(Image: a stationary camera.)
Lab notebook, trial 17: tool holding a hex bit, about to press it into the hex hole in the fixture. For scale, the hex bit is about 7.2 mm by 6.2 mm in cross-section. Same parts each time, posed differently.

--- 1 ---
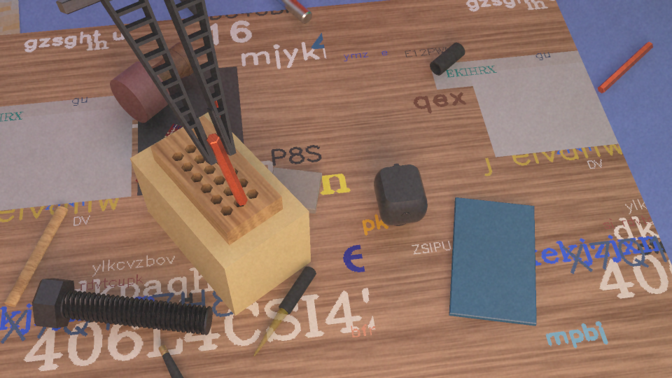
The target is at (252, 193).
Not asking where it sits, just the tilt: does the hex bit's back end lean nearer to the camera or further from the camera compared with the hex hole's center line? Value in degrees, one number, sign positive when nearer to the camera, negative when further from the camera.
5
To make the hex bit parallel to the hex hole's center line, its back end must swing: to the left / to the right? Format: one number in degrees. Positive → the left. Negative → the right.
-8
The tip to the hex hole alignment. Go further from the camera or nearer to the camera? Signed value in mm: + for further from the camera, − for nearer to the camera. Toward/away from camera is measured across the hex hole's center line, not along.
5.8
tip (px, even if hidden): (242, 201)
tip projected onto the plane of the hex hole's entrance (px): (242, 203)
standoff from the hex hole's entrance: 2.2 mm

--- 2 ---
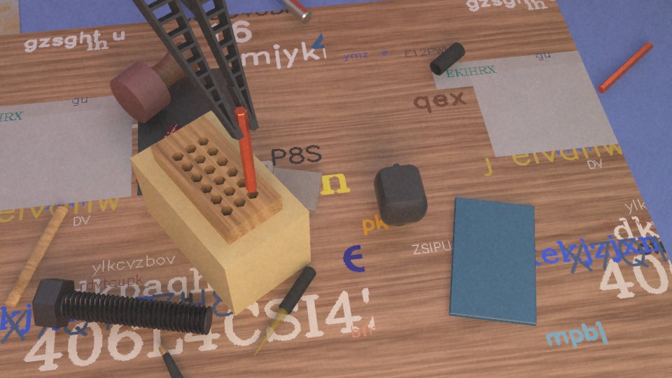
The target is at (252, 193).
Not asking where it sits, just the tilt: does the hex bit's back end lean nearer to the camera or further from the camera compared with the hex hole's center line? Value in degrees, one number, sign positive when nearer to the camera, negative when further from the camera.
0
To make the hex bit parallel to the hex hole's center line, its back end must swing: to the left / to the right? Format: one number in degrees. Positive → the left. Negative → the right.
0
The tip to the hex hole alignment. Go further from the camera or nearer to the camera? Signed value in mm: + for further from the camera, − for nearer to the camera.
0.0
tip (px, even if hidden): (251, 188)
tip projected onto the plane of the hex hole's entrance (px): (252, 193)
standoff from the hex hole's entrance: 5.8 mm

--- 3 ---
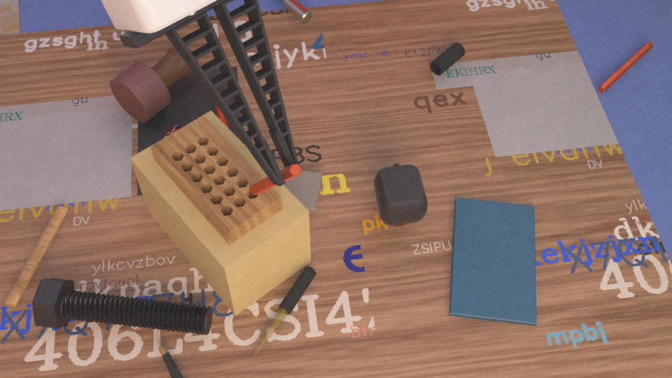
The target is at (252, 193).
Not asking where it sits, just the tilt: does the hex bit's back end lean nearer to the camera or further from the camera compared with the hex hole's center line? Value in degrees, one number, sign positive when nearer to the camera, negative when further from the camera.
29
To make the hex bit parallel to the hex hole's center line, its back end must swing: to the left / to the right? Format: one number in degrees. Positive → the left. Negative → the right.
18
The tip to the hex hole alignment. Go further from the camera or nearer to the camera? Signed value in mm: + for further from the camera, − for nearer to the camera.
3.2
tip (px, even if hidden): (254, 190)
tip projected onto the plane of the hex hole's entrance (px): (255, 197)
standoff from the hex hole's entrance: 8.7 mm

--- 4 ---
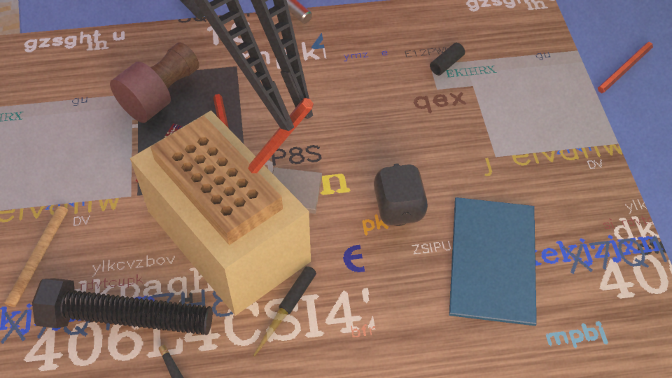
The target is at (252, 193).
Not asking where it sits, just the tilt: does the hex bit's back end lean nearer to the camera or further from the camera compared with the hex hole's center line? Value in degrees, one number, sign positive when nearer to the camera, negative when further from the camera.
10
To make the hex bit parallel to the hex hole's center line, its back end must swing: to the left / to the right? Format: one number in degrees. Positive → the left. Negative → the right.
26
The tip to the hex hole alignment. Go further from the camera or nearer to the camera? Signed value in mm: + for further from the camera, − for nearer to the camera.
3.7
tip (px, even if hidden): (253, 168)
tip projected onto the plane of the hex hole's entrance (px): (257, 198)
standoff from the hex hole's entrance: 31.5 mm

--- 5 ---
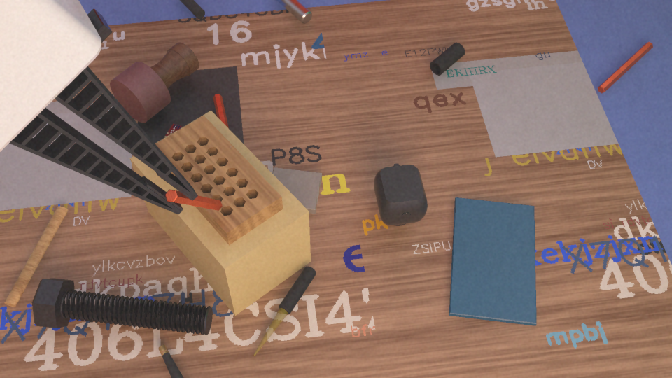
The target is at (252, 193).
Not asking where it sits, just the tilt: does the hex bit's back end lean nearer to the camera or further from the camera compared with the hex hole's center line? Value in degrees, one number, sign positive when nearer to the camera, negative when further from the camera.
27
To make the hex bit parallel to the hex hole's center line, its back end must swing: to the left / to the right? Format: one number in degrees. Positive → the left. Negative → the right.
-16
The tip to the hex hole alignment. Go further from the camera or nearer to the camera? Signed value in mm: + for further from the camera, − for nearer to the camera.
9.2
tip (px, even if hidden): (217, 205)
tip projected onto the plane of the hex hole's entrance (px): (218, 212)
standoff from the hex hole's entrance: 7.9 mm
